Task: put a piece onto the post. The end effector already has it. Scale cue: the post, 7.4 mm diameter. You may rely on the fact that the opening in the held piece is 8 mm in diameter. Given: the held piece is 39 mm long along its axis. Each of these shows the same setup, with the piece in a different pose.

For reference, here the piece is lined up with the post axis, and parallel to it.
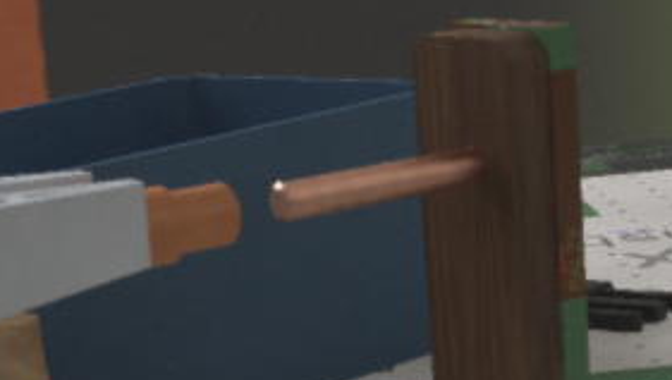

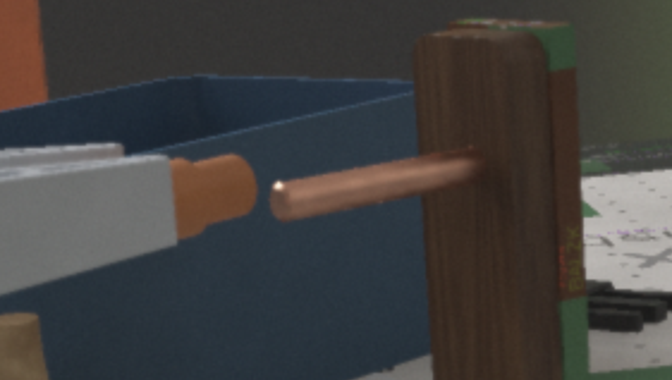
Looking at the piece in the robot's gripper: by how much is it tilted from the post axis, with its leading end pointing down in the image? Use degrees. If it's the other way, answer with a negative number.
-2.3
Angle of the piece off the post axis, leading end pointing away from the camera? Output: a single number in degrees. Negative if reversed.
10.8
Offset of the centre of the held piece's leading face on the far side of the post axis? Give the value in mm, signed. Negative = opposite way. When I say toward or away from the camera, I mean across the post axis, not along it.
-1
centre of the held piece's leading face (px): (236, 185)
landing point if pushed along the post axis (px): (275, 177)
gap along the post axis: 9 mm

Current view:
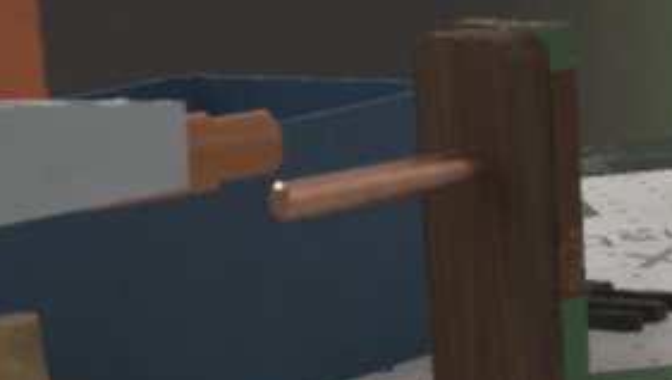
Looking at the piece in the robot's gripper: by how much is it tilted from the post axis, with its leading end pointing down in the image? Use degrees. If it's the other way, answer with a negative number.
0.6
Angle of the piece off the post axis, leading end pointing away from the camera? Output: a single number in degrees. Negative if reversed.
-3.7
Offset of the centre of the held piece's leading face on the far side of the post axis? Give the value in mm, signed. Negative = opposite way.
-4
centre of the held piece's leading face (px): (268, 140)
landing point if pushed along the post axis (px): (276, 139)
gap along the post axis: 2 mm

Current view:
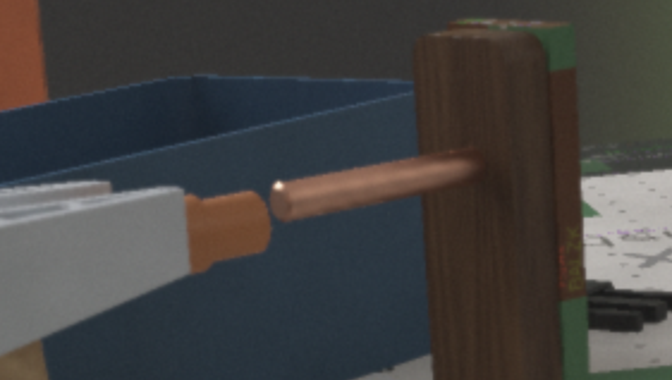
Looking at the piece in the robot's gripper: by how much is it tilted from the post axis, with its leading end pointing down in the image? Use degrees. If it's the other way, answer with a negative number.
0.0
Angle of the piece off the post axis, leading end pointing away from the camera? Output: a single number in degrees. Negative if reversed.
0.0
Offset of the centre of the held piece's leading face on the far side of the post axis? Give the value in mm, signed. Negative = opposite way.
-2
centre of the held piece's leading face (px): (255, 221)
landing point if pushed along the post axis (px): (284, 216)
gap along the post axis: 7 mm

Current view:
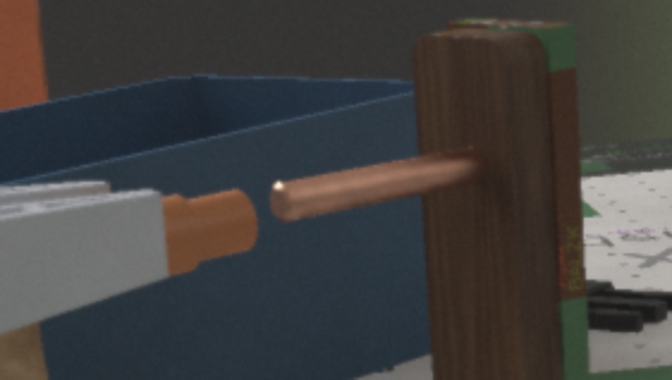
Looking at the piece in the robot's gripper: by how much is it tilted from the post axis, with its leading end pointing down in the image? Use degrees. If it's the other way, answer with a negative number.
-1.4
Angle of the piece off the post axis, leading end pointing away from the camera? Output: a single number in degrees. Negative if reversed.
-0.5
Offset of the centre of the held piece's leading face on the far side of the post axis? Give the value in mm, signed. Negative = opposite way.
0
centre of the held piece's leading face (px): (242, 219)
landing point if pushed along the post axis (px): (278, 212)
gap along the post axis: 8 mm

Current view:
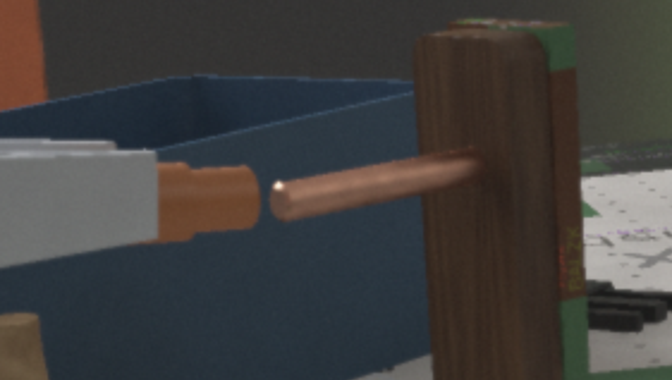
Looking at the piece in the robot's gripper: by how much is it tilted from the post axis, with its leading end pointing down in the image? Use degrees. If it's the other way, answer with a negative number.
6.1
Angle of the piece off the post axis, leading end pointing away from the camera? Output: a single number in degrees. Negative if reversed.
-5.5
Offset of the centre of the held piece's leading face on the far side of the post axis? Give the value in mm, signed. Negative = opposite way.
-2
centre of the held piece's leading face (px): (247, 197)
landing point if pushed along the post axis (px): (282, 190)
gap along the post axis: 8 mm

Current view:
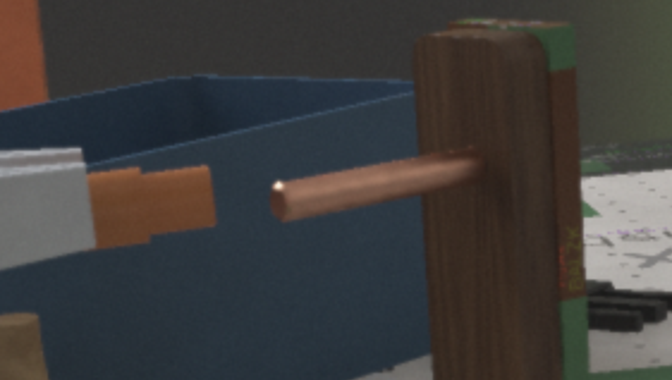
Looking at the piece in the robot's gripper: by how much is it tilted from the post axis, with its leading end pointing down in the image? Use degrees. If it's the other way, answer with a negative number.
3.1
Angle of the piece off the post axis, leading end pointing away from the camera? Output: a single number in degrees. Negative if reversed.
-26.3
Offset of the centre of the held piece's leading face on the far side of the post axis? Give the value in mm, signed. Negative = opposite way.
11
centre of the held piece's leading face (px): (211, 195)
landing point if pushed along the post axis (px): (244, 189)
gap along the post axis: 8 mm

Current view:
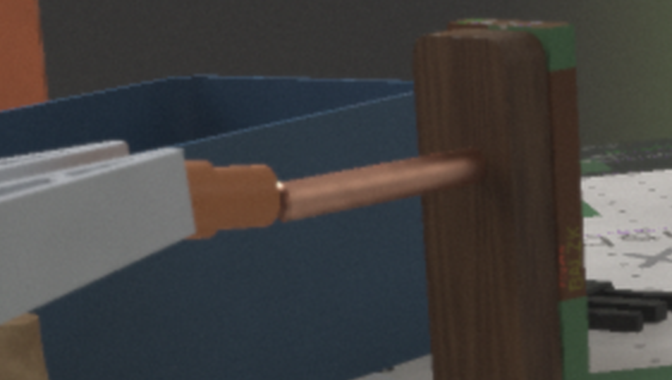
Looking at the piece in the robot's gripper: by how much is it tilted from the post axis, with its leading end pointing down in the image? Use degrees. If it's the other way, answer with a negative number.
6.1
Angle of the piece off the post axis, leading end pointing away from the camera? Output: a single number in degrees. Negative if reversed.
-1.0
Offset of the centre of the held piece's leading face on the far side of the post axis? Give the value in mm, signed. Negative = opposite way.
0
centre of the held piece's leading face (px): (265, 195)
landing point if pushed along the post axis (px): (276, 193)
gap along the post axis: 3 mm
